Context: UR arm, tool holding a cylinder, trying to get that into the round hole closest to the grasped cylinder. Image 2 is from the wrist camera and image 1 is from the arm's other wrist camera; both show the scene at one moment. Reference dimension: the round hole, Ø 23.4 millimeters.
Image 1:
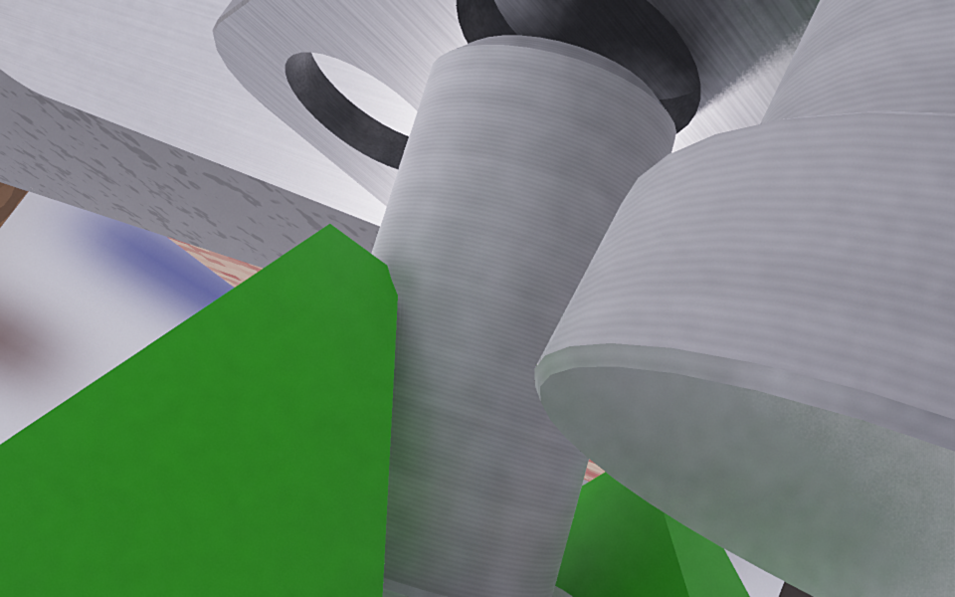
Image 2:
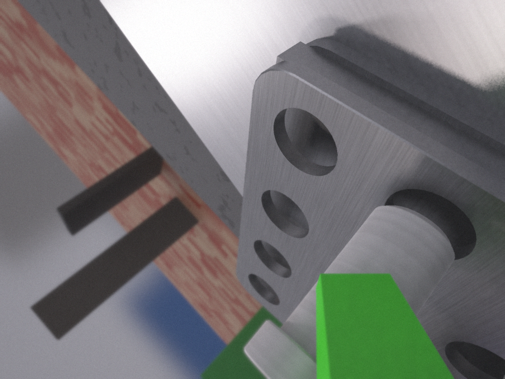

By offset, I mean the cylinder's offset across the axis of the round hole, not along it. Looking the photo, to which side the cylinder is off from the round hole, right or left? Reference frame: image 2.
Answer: Left

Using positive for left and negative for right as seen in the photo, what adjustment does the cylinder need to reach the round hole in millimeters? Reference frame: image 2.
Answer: -1.6 mm

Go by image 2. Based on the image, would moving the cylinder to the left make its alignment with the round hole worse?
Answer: Yes

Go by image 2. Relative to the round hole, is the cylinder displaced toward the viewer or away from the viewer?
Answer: Away from the viewer

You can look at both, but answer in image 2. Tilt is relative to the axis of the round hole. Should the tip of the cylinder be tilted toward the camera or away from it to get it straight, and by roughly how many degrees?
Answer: Away from the camera, 15°

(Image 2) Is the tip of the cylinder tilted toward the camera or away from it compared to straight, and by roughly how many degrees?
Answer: Toward the camera, 15°
